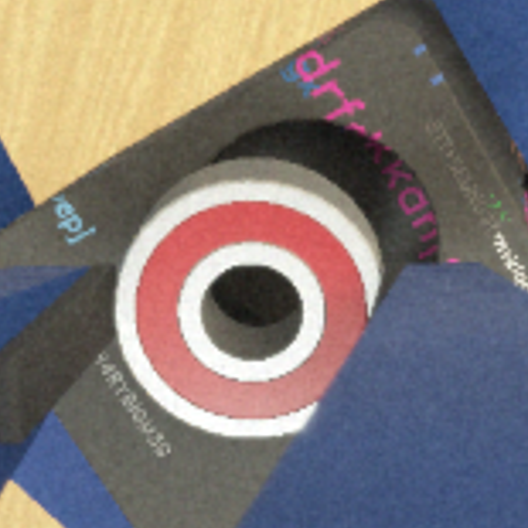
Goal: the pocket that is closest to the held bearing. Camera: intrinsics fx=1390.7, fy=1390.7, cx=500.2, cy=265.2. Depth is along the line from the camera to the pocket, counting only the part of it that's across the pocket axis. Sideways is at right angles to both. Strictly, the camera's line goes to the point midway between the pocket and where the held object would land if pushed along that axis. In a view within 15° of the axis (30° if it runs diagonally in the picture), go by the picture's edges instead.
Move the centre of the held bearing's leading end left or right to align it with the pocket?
Right
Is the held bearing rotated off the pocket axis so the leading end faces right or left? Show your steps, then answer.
Leading end at (257, 281)
10 mm back along its center line: (252, 309)
If it were straight, that would be at (240, 309)
The difference has a component of 10.9 px right
At about 10.52 px/mm, that's 10.9 / 10.52 = 1.0 mm
Its back end leans asin(1.0 / 10) = 6° that way, so its leading end points left
Answer: Left
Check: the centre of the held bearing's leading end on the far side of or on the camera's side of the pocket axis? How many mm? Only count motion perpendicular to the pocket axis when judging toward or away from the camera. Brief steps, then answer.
Leading end at (257, 281), pocket at (309, 248)
Gap along the axis ≈ 1.7 mm
Pushed straight in, it lands at (260, 276)
Its miss has a component of 48.8 px away from the camera
Scale that way ≈ 9.22 px/mm
Offset = 48.8 / 9.22 = 5.3 mm
Answer: Far side, 5.3 mm
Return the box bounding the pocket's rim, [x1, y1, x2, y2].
[180, 121, 436, 369]
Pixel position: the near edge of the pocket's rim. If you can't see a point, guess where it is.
(374, 140)
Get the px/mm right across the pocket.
9.7
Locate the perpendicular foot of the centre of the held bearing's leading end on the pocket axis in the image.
(306, 252)
